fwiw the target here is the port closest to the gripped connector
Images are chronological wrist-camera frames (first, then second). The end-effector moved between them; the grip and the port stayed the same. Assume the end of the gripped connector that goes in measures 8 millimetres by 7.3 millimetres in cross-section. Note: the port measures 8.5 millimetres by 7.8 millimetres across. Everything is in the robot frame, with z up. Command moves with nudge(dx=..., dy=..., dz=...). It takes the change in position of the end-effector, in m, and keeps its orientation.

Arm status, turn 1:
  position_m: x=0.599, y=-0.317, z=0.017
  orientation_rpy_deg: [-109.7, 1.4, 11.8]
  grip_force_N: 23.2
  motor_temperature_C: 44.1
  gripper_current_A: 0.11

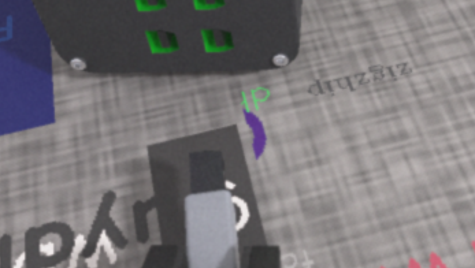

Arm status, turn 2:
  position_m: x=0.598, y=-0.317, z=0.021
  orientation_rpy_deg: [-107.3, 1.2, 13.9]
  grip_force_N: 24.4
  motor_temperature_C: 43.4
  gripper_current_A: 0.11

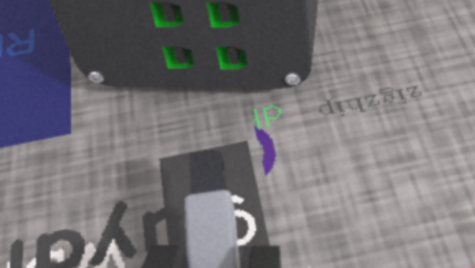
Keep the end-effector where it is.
nudge(dx=0.000, dy=0.000, dz=0.000)
